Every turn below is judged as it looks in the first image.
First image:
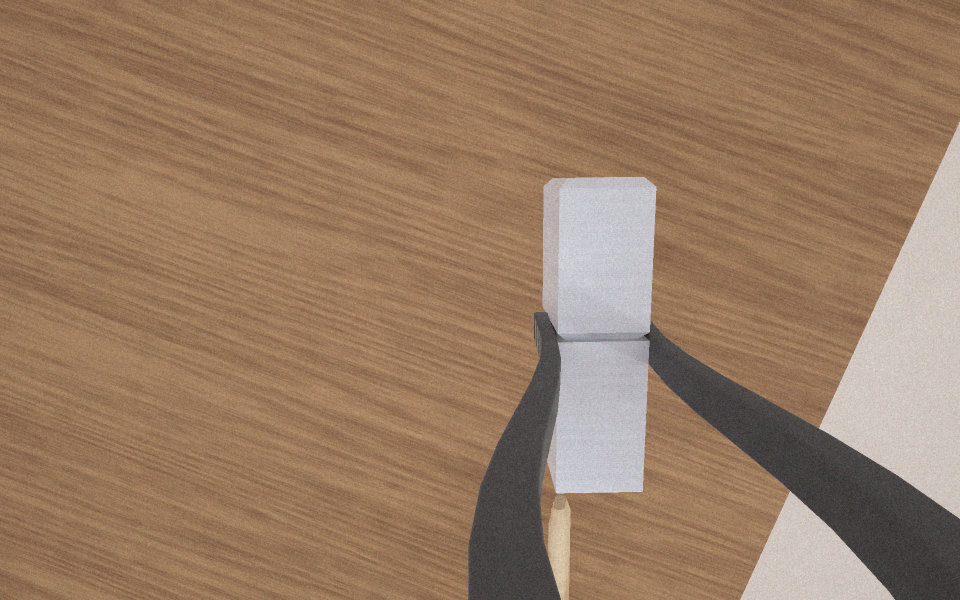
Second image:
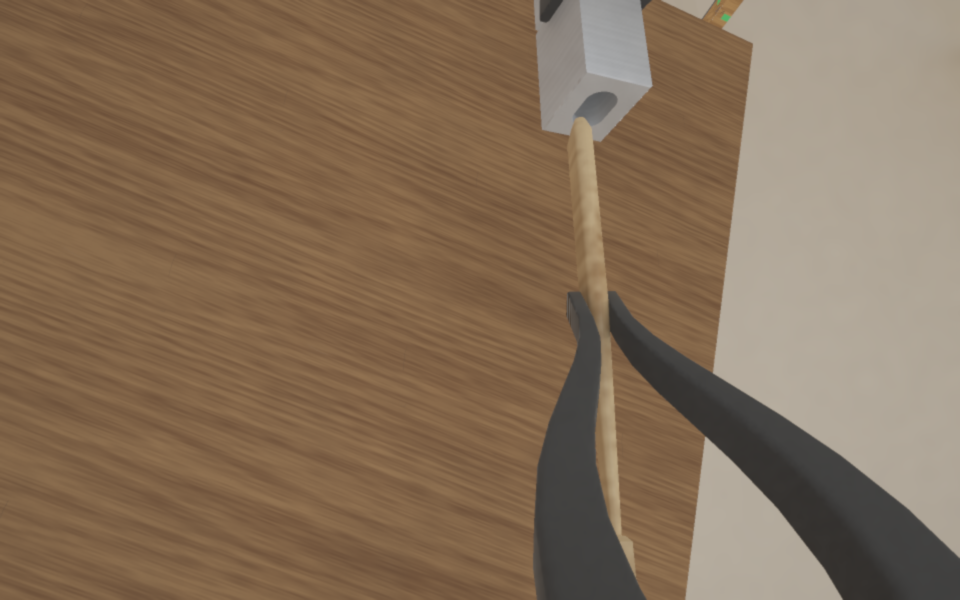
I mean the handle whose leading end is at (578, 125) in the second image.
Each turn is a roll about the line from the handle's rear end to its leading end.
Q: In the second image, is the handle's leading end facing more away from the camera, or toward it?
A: away
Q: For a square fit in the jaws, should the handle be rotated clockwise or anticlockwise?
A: clockwise
